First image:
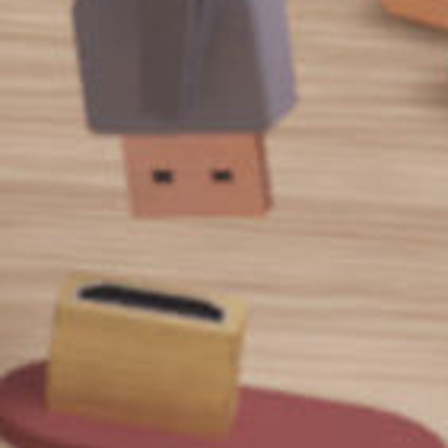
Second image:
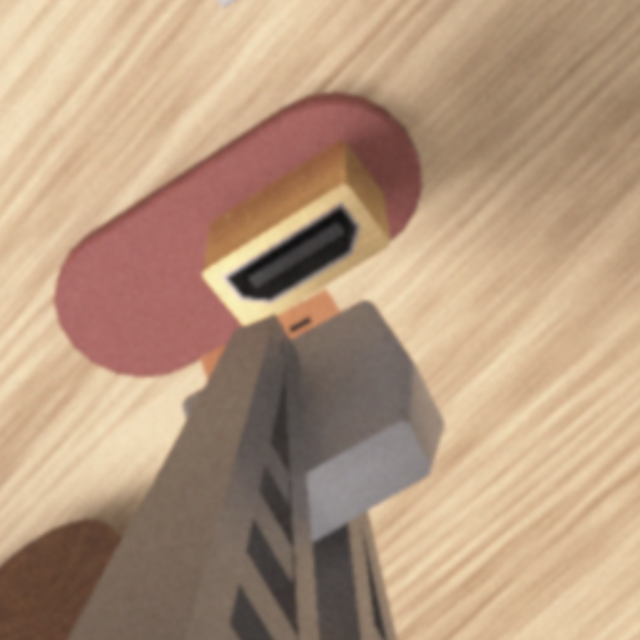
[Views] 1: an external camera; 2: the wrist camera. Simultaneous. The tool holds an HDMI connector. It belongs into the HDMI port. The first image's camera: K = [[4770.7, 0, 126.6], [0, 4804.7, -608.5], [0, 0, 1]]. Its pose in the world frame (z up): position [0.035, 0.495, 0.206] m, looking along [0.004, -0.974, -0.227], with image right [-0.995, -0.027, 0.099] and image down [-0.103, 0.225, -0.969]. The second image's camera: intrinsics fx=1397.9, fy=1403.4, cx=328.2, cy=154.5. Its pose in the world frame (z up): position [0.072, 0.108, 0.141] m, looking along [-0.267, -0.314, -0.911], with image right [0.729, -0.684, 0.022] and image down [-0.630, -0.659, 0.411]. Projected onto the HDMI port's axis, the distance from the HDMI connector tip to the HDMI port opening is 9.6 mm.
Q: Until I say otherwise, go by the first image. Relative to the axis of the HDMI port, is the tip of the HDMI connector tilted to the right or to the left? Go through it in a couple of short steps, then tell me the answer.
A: Tip at [205, 210]
10 mm back along its center line: [192, 112]
If it were straight, that would be at [216, 114]
The difference has a component of 24.2 px to the left
At about 10.25 px/mm, that's 24.2 / 10.25 = 2.4 mm
Its tail end leans asin(2.4 / 10) = 14° that way, so its tip points to the right
Answer: right
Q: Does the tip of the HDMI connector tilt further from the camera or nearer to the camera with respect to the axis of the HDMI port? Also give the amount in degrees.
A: 4° nearer
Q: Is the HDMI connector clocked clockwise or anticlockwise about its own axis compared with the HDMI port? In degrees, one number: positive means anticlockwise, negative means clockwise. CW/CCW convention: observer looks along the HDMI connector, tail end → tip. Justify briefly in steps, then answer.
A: Across its tip, its midline runs from [139, 211] to [272, 209]
Matched to the HDMI port, that would run from [136, 215] to [275, 205]
So it's rolled about 10° clockwise
Answer: -10
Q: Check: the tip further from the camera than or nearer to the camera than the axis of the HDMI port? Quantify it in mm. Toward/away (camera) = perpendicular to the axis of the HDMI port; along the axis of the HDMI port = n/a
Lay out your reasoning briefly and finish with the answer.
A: The first image: tip at [205, 210], HDMI port at [152, 301]
The second image: tip at [272, 340], HDMI port at [296, 259]
Let g be the gap along the axis, d the offset away from the first image's camera, and s the offset to the right in the first image
s ≈ 4.2 mm
In the first image it looks 9.2 mm out along the axis: 0.92 g + 0.4 d = 9.2
In the second image it looks -2.4 mm across the axis (right is positive): 0.67 d - 0.74 s = -2.4
Solving: g = 9.5 mm, d = 1.1 mm
Answer: 1.1 mm further
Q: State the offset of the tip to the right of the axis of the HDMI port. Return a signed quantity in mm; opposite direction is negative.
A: 4.2
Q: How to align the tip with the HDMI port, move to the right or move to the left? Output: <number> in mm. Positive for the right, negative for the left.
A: -4.2
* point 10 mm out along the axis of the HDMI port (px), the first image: [162, 206]
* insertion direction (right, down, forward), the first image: [-0.10, 0.97, 0.23]
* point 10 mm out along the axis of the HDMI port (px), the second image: [296, 309]
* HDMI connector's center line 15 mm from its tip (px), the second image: [307, 412]
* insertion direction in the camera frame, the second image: [-0.02, -0.41, 0.91]
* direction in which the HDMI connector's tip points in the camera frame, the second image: [-0.25, -0.30, 0.92]
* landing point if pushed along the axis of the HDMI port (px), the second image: [273, 290]
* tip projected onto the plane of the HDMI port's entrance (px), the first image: [195, 301]
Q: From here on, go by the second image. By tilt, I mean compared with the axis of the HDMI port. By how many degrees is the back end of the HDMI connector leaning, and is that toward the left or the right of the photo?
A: 13°, toward the right.
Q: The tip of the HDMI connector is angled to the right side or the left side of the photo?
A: It is angled to the left side.
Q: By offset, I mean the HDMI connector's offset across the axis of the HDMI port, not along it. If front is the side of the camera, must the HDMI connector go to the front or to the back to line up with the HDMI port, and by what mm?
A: To the front, 3.7 mm.
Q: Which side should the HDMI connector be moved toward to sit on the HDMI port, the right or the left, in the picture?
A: right
